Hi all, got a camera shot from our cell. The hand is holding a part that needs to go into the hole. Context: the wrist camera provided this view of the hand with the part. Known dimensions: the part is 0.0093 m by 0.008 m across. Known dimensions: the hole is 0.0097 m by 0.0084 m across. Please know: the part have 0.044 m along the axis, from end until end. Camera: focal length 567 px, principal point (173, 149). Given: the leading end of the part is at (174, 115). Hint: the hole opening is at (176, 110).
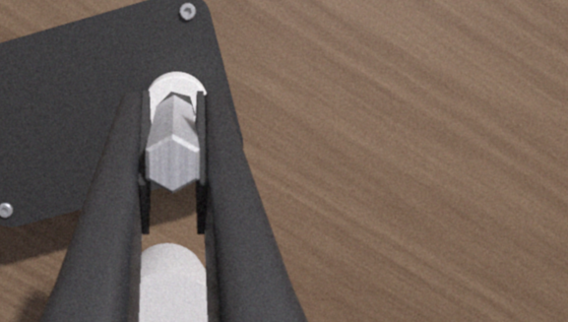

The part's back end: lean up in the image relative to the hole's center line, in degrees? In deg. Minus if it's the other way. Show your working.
Tip at (174, 115)
30 mm back along its center line: (173, 144)
If it were straight, that would be at (173, 142)
The difference has a component of 1.4 px down in the image
At about 5.63 px/mm, that's 1.4 / 5.63 = 0.2 mm
Its back end leans asin(0.2 / 30) = 0° that way
=> 0

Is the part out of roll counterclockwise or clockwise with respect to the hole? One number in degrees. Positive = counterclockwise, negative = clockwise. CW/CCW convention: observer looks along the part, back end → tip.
-16

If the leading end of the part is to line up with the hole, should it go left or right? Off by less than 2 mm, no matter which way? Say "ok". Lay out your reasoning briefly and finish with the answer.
Tip at (174, 115), hole at (176, 110)
Gap along the axis ≈ 10.4 mm
Pushed straight in, it lands at (174, 108)
Its miss has a component of 2.1 px left
Scale that way ≈ 4.11 px/mm
Offset = 2.1 / 4.11 = 0.5 mm
=> ok

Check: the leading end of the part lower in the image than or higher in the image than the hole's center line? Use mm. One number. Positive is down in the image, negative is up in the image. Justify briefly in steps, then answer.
Tip at (174, 115), hole at (176, 110)
Gap along the axis ≈ 10.4 mm
Pushed straight in, it lands at (174, 108)
Its miss has a component of 1.9 px up in the image
Scale that way ≈ 4.07 px/mm
Offset = 1.9 / 4.07 = 0.5 mm
=> -0.5
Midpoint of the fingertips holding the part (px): (173, 118)
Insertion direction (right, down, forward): [0.01, -0.22, 0.98]
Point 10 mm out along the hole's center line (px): (176, 116)
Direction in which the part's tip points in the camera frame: [0.01, -0.23, 0.97]
